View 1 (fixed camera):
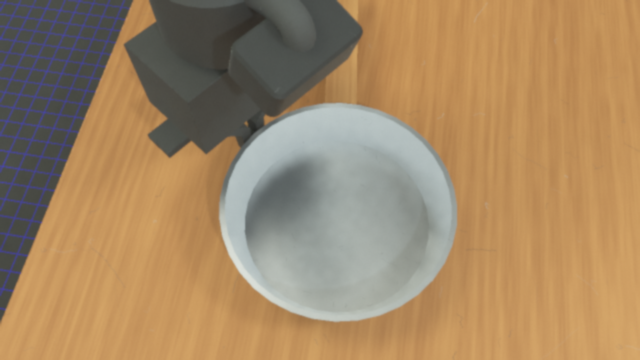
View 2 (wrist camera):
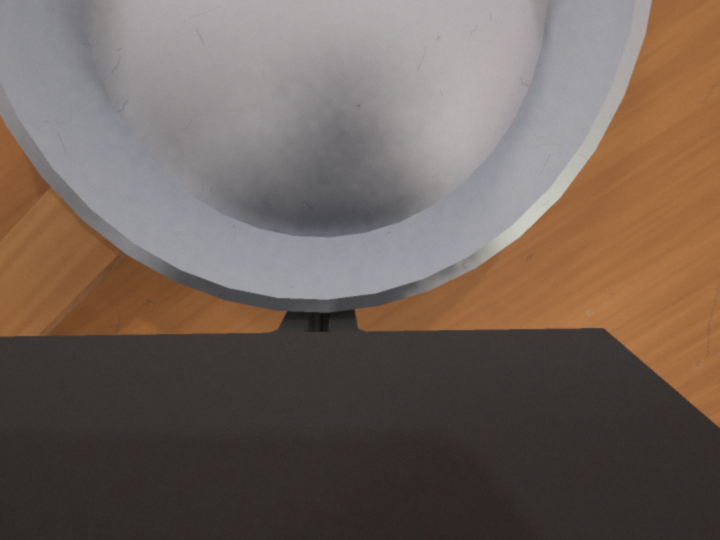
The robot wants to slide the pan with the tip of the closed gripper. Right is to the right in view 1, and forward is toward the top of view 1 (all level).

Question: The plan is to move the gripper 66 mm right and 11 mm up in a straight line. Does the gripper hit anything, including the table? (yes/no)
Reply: yes
